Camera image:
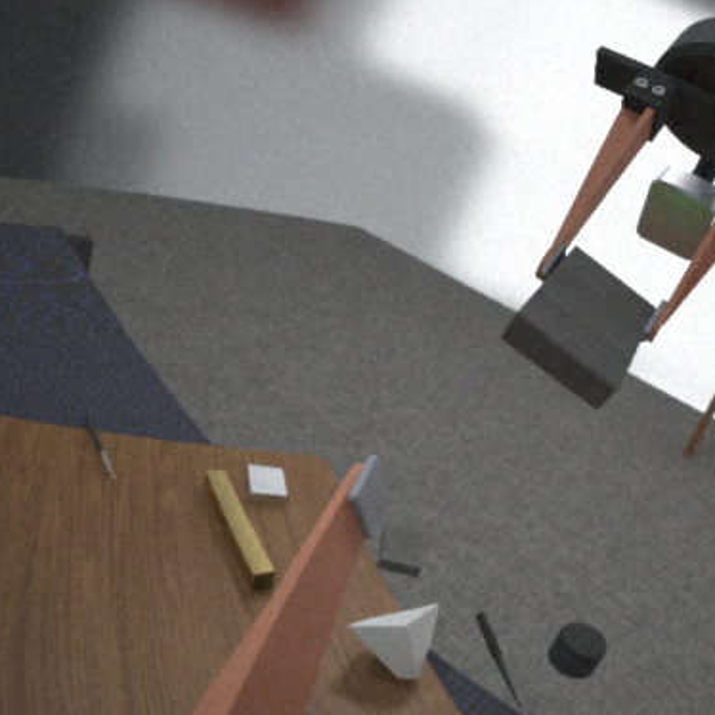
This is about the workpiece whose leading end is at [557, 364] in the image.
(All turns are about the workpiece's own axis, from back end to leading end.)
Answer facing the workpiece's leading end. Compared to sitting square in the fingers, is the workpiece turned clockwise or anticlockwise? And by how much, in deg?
14° clockwise
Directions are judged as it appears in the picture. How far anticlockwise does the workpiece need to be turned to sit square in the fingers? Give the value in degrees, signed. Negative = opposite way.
14
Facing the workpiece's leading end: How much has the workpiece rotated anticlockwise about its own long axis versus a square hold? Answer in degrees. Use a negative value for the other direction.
-14
